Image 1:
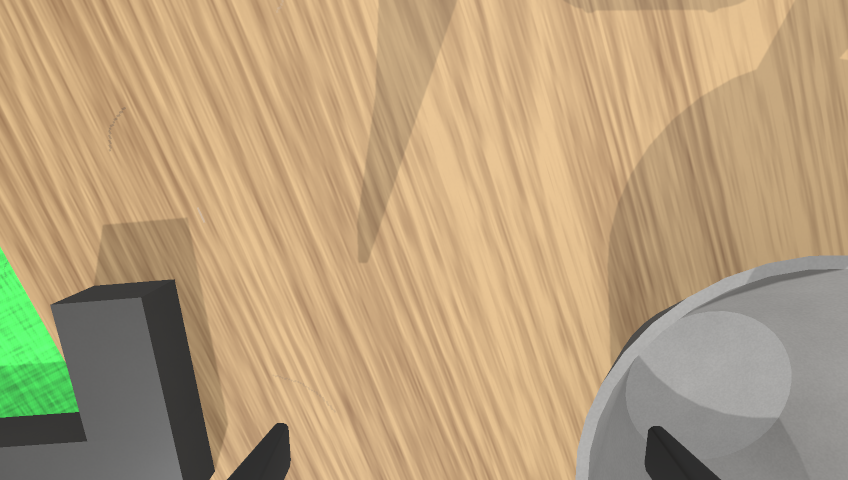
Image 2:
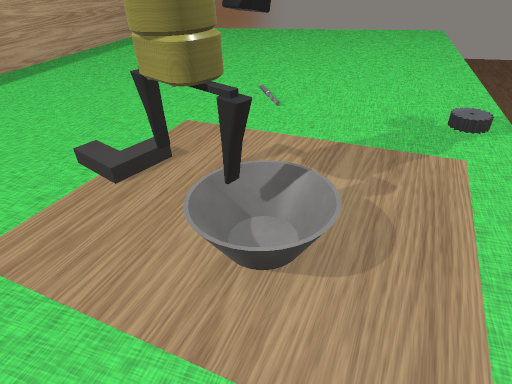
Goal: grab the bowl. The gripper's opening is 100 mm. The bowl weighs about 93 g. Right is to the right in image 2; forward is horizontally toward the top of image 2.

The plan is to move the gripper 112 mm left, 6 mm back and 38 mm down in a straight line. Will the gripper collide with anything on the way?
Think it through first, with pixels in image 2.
Path of the gripper's tip: [194, 162] to [86, 202]
Height above the table: 42 mm to 5 mm
After 15 mm, a finger hits the bowl at [209, 188].
Answer: Yes.
